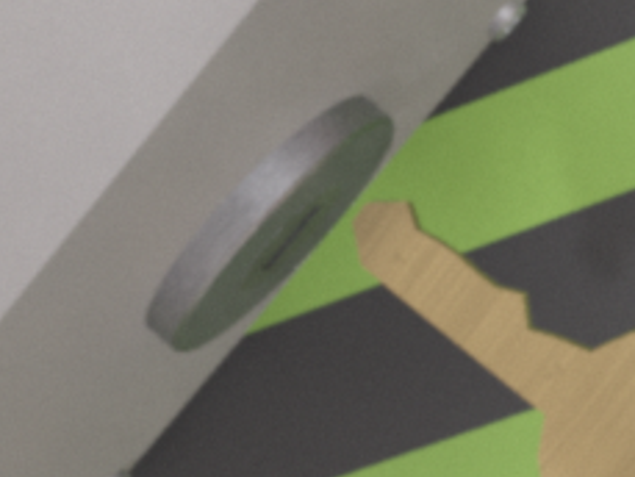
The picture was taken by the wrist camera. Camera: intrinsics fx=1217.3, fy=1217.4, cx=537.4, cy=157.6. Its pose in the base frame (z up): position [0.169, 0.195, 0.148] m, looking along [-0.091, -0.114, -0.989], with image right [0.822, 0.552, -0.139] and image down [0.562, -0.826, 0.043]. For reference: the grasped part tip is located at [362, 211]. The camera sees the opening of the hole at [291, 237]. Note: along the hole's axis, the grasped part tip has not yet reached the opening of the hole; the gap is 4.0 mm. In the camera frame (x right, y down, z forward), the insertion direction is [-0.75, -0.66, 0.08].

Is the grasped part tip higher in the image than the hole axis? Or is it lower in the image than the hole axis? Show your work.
Tip at [362, 211], hole at [291, 237]
Gap along the axis ≈ 4.0 mm
Pushed straight in, it lands at [330, 182]
Its miss has a component of 66.7 px toward the top of the picture
Scale that way ≈ 10.86 px/mm
Offset = 66.7 / 10.86 = 6.1 mm
Answer: Higher
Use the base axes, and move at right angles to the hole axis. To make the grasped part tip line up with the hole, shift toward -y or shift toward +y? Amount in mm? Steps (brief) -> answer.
Move toward the bottom of the picture ≈ 6.1 mm, along [-0.12, -0.95, 0.28]
Move further from the camera ≈ 4.4 mm, along [-0.03, -0.28, -0.96]
y: 6.1 × -0.95 + 4.4 × -0.28 = -7.0 mm
Answer: -y, 7.0 mm
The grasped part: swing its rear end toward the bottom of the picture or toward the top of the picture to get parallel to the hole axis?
Down
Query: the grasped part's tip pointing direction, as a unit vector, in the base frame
[-1.00, 0.05, -0.09]
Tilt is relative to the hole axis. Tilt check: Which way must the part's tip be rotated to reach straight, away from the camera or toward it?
The tip must be rotated 6° toward the camera.
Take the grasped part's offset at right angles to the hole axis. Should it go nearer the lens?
No
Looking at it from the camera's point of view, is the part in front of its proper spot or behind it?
front
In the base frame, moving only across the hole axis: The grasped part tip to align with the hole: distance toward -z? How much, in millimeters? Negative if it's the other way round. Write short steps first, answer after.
Move toward the bottom of the picture ≈ 6.1 mm, along [-0.12, -0.95, 0.28]
Move further from the camera ≈ 4.4 mm, along [-0.03, -0.28, -0.96]
z: 6.1 × 0.28 + 4.4 × -0.96 = -2.5 mm
Answer: 2.5
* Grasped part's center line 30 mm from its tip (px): [622, 420]
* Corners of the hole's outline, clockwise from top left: [313, 206], [322, 204], [269, 267], [259, 271]
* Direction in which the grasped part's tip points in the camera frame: [-0.78, -0.60, 0.17]
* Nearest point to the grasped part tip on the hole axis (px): [322, 265]
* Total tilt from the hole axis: 7°
